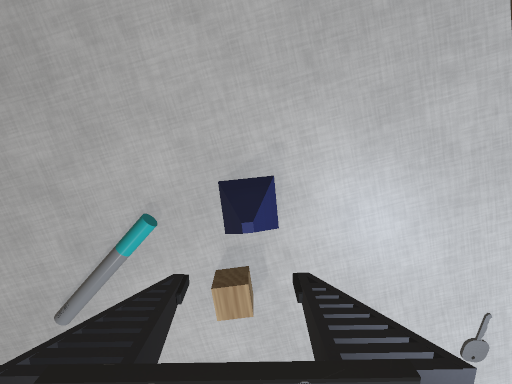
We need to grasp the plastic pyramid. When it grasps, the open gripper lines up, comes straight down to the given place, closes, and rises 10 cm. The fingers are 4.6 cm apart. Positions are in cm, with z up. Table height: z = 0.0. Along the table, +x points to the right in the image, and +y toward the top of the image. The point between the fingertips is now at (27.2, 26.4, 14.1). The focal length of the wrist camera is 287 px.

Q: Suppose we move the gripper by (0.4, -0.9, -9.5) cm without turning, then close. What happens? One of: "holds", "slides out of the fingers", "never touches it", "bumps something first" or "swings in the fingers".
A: holds

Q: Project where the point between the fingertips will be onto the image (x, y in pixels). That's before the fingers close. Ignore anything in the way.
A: (251, 223)

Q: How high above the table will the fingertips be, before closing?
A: 4.6 cm
